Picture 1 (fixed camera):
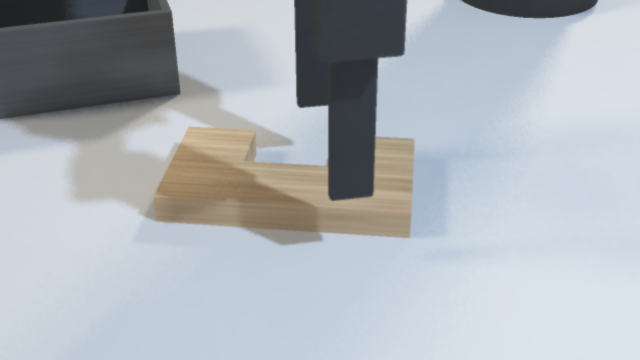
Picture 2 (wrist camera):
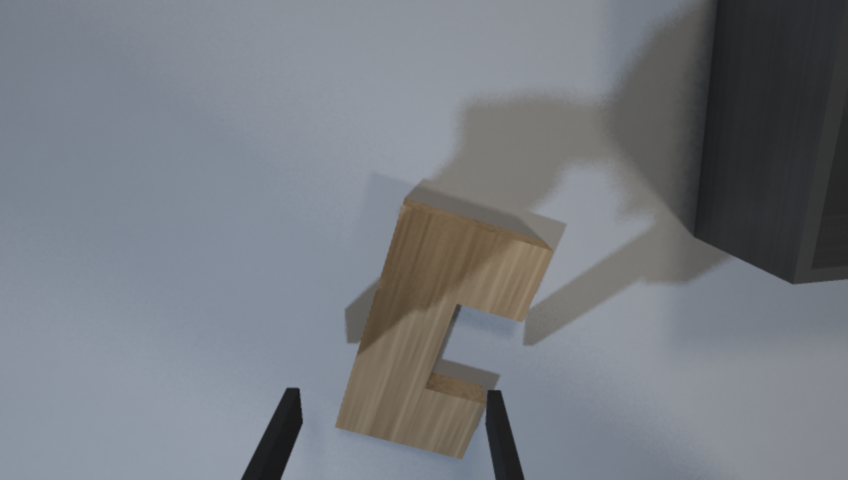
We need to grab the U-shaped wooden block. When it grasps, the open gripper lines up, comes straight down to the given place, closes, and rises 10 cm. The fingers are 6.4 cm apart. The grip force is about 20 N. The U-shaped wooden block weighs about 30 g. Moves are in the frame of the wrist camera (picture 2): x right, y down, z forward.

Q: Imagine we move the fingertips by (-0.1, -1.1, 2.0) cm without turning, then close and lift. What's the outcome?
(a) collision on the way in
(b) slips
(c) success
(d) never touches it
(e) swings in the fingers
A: c

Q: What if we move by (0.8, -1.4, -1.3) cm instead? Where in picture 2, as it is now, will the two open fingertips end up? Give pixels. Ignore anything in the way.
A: (315, 376) and (517, 378)
